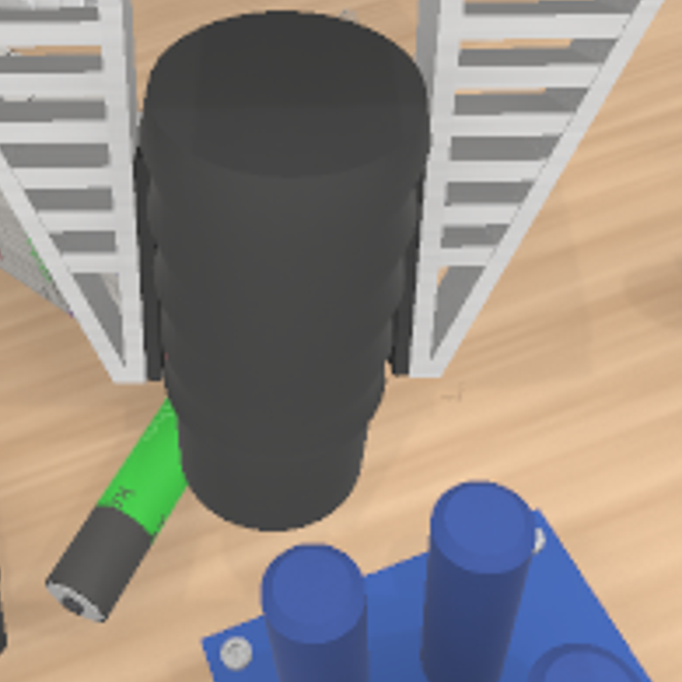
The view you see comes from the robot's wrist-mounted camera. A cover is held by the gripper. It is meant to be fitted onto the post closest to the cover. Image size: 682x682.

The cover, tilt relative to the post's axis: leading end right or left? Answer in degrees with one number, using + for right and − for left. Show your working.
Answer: Leading end at [270, 450]
30 mm back along its center line: [278, 261]
If it were straight, that would be at [239, 263]
The difference has a component of 39.0 px right
At about 11.52 px/mm, that's 39.0 / 11.52 = 3.4 mm
Its top leans asin(3.4 / 30) = 7° that way, so its leading end points left
So: -7
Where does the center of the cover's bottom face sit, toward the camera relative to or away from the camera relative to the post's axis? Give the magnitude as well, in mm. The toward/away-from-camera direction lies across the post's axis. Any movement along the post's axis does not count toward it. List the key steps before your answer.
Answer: Leading end at [270, 450], post at [311, 585]
Gap along the axis ≈ 29.5 mm
Pushed straight on, it lands at [290, 570]
Its miss has a component of 18.5 px away from the camera
Scale that way ≈ 7.02 px/mm
Offset = 18.5 / 7.02 = 2.6 mm
So: 2.6 mm away
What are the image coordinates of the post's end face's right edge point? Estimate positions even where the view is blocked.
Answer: [351, 580]
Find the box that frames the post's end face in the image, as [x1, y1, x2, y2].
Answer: [272, 549, 351, 624]
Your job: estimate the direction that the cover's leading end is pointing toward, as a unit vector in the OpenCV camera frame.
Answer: [0.01, 0.66, 0.76]
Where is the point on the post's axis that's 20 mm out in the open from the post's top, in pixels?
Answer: [302, 511]
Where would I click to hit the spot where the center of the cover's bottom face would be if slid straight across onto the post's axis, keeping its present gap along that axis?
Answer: [296, 467]
